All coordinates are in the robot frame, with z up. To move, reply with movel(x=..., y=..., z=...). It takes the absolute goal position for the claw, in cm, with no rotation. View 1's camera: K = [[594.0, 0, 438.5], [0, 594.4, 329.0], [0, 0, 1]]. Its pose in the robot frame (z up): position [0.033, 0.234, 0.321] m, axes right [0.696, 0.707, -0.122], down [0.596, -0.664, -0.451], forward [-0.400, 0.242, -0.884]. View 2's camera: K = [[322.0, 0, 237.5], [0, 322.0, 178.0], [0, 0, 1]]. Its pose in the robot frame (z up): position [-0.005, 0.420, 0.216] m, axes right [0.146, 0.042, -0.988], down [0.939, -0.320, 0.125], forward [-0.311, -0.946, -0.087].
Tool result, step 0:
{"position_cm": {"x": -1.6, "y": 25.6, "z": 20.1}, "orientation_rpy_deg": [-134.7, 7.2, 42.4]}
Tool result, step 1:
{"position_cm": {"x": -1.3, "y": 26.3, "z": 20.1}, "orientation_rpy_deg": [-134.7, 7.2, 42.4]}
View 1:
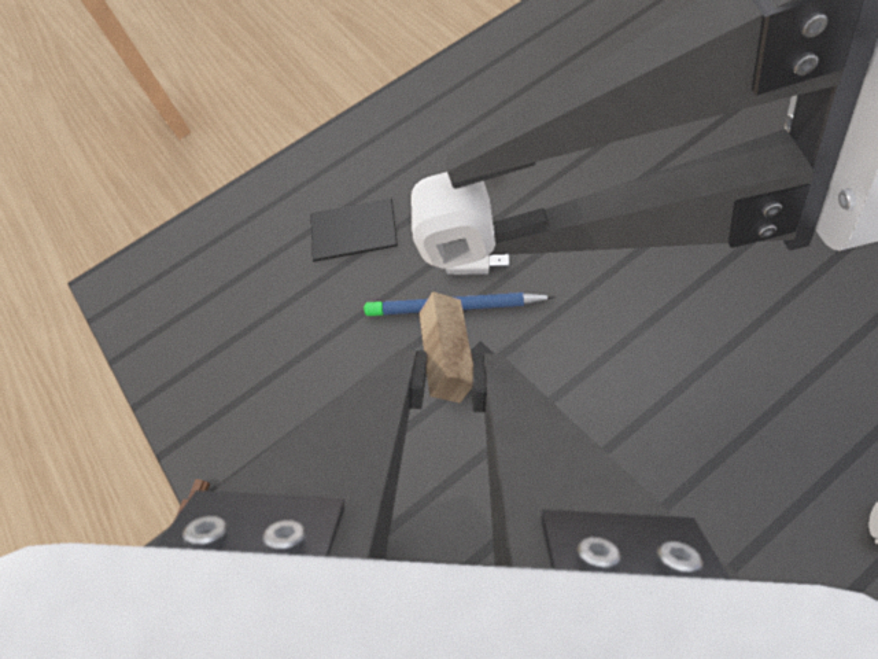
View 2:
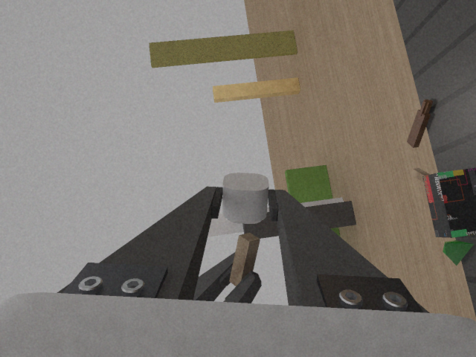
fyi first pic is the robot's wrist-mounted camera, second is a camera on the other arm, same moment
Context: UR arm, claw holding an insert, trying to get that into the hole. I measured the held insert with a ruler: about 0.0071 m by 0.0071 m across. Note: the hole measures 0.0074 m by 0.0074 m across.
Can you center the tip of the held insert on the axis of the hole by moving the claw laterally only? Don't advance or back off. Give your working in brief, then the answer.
Now at {"x": -1.3, "y": 26.3, "z": 20.1}
Move by {"x": 0.3, "y": 0.4, "z": 0.3}
x: -1.3 + 0.3 = -1.0
y: 26.3 + 0.4 = 26.7
z: 20.1 + 0.3 = 20.4
Final answer: movel(x=-1.0, y=26.7, z=20.4)
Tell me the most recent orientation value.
[-134.7, 7.2, 42.4]
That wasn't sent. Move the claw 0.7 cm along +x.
movel(x=-0.6, y=26.3, z=20.1)
